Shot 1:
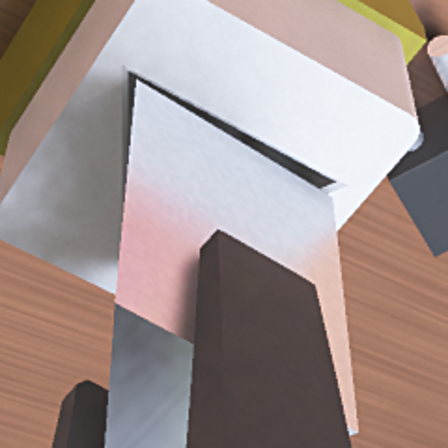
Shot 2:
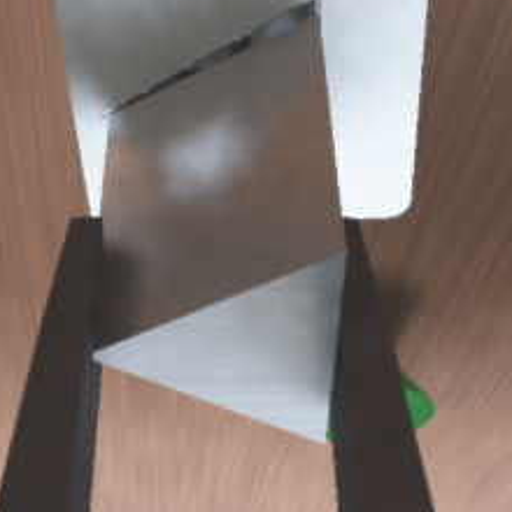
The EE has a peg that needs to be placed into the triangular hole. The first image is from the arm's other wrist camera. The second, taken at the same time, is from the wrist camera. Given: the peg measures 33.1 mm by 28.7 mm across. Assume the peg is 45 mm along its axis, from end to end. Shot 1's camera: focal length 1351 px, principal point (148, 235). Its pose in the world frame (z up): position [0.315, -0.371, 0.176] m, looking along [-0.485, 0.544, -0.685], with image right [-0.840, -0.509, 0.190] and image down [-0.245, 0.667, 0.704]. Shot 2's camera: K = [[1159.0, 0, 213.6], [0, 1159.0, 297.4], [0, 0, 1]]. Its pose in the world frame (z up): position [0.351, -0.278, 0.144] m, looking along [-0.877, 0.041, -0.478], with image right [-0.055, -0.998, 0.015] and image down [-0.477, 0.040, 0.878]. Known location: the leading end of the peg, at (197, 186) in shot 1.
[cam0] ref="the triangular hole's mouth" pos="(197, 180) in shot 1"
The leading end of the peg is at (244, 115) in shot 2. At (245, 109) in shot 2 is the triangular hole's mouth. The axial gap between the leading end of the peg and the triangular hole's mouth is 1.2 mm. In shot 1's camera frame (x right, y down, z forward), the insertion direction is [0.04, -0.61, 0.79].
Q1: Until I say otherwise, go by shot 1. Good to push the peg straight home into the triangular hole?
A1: No. Twist the peg 3° counterclockwise, as seen from its rear end. Then guide it straight in.
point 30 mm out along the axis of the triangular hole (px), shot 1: (193, 321)
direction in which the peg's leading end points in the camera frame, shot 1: [0.04, -0.61, 0.79]
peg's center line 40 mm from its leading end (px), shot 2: (250, 321)
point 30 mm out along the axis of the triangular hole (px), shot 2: (250, 255)
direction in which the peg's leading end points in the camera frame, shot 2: [0.00, -0.72, 0.70]
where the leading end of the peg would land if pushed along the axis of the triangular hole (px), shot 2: (244, 110)
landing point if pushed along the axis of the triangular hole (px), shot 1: (197, 181)
